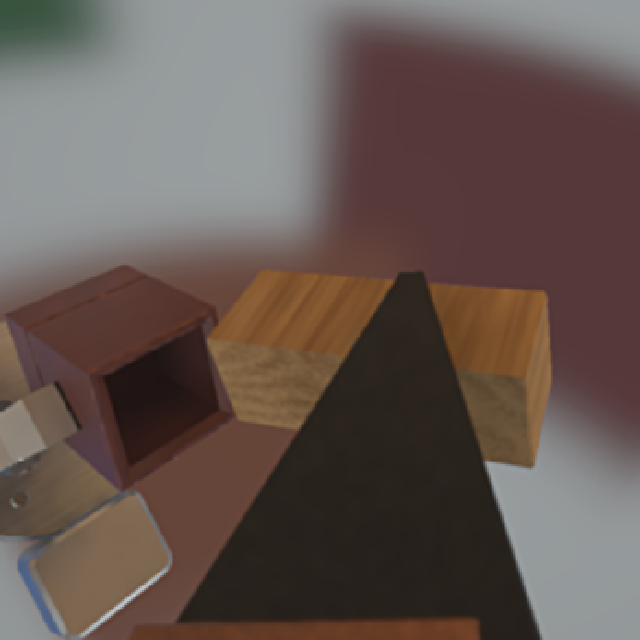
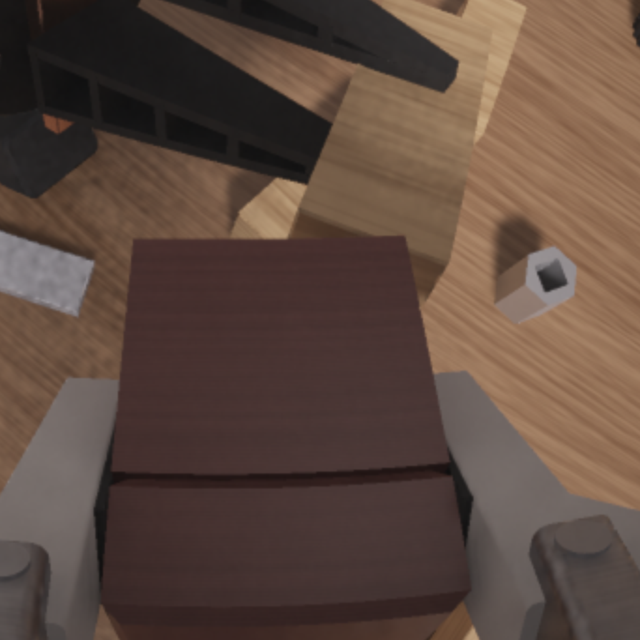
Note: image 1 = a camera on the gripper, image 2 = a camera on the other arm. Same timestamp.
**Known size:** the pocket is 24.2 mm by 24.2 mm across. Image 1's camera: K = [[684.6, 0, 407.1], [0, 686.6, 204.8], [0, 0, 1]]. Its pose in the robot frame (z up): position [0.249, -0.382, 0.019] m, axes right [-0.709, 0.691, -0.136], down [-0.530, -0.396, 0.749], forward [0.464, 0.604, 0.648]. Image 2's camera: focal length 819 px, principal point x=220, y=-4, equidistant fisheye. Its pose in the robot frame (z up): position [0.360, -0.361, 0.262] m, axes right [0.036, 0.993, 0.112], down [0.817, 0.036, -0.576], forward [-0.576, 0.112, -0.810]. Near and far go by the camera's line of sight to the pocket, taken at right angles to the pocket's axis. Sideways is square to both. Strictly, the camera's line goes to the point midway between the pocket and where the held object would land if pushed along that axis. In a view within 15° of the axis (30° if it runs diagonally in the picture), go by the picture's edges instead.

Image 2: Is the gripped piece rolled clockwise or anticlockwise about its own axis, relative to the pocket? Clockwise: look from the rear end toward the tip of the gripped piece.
anticlockwise
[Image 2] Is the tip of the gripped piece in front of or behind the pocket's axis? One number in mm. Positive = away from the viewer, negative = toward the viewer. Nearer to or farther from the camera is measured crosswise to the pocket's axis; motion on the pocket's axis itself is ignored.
13.4
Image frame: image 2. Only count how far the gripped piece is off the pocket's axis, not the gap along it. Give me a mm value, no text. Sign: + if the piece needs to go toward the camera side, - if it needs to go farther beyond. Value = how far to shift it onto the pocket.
13.4
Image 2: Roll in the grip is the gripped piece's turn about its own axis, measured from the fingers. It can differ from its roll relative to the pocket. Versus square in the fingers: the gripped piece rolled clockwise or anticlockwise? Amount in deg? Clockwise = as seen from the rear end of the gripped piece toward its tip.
10° anticlockwise
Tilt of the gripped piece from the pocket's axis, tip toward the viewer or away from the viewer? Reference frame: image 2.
toward
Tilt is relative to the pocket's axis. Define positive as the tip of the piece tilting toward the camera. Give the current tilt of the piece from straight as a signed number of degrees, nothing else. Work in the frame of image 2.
4
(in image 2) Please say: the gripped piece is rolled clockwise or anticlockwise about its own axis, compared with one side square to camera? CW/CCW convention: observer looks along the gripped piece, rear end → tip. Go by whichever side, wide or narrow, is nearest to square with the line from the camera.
anticlockwise
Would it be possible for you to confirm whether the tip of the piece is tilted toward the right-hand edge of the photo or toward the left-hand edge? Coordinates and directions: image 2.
It is tilted toward the left-hand edge.
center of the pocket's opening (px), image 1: x=171, y=397
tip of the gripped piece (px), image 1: x=248, y=343
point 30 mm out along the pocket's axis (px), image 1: x=252, y=451
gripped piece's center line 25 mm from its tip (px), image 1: x=350, y=355
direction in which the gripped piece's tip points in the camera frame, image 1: [-0.94, -0.03, 0.35]
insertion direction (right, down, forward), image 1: [-0.76, -0.18, 0.63]
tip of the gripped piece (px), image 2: x=351, y=284
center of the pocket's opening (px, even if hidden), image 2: x=265, y=314
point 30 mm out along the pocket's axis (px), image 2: x=257, y=155
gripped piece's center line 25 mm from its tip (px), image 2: x=386, y=176
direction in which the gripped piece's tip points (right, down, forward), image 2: [-0.36, 0.49, -0.80]
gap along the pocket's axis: 13.4 mm
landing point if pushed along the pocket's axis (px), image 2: x=361, y=358
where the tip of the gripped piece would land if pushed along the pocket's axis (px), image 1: x=213, y=325
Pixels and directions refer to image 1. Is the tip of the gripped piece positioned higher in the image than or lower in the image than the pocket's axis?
higher
